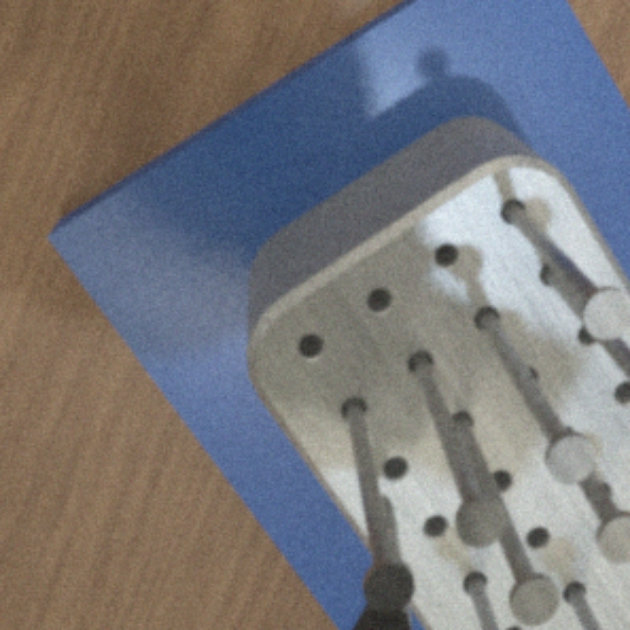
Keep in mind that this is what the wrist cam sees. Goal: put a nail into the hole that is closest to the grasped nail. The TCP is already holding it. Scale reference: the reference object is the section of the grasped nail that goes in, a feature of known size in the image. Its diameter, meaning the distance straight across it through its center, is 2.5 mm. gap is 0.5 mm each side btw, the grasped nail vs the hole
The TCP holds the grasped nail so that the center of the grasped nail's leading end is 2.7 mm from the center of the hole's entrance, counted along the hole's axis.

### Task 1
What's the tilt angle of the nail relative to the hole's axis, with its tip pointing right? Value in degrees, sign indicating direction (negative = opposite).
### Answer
3

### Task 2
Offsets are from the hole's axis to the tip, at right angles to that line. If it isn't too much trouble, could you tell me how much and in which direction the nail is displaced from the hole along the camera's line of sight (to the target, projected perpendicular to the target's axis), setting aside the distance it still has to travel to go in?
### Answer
1.3 mm away from the camera

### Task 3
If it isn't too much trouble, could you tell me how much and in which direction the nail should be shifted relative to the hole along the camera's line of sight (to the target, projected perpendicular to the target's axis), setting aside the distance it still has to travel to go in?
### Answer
1.3 mm toward the camera

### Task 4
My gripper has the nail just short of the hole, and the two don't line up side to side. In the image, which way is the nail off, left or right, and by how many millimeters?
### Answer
Left, 2.4 mm

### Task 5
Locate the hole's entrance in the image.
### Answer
(395, 469)

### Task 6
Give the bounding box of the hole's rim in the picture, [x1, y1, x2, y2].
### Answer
[383, 458, 407, 480]

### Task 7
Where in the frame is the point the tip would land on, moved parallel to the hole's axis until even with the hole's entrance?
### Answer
(381, 482)
